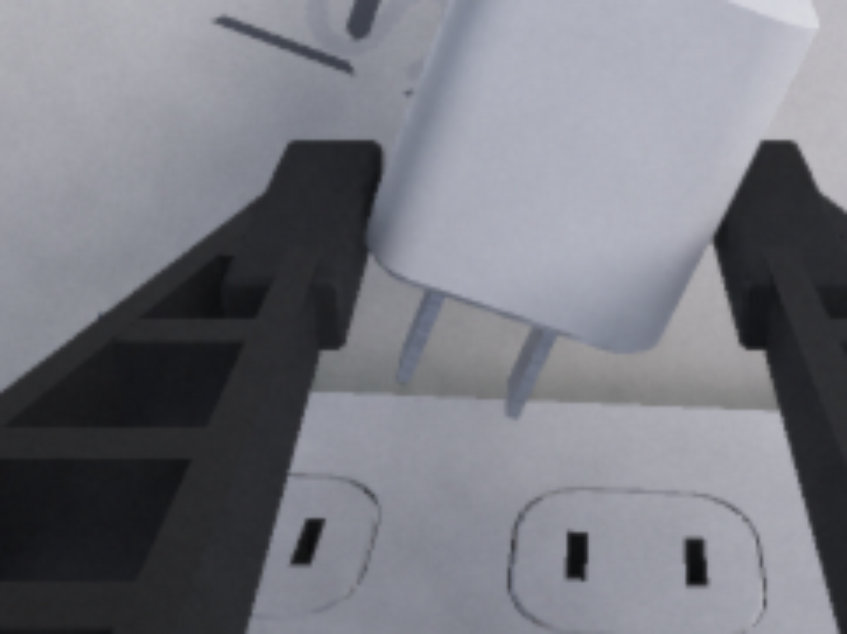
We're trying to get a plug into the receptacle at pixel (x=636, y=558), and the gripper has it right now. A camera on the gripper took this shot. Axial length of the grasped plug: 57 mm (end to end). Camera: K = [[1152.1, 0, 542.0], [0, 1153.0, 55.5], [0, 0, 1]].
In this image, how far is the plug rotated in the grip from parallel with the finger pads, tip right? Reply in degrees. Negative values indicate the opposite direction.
-21

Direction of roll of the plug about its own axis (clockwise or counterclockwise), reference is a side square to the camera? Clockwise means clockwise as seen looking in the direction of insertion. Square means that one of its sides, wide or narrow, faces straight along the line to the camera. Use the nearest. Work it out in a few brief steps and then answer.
Across its tip, its midline runs from (398, 365) to (517, 404)
Square to the camera, that would run from (400, 358) to (516, 411)
So it's rolled about 11° counterclockwise
So: Counterclockwise

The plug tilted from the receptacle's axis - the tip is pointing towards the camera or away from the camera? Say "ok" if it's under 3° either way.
ok

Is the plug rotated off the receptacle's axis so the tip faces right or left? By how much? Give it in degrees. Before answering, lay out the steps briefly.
Tip at (458, 384)
30 mm back along its center line: (557, 159)
If it were straight, that would be at (452, 136)
The difference has a component of 105.4 px right
At about 9.7 px/mm, that's 105.4 / 9.7 = 10.9 mm
Its back end leans asin(10.9 / 30) = 21° that way, so its tip points left
So: 21° left

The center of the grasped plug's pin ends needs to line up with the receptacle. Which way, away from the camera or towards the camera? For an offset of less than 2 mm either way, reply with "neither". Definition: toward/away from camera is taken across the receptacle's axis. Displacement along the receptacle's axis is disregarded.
Towards

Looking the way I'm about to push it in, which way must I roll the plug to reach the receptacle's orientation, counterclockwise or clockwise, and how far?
Clockwise, 4°.

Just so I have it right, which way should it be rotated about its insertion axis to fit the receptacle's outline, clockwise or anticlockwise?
Clockwise
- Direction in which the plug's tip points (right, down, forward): [-0.36, 0.87, 0.33]
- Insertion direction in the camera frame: [0.00, 0.94, 0.33]
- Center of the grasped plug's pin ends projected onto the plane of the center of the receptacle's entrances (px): (460, 491)
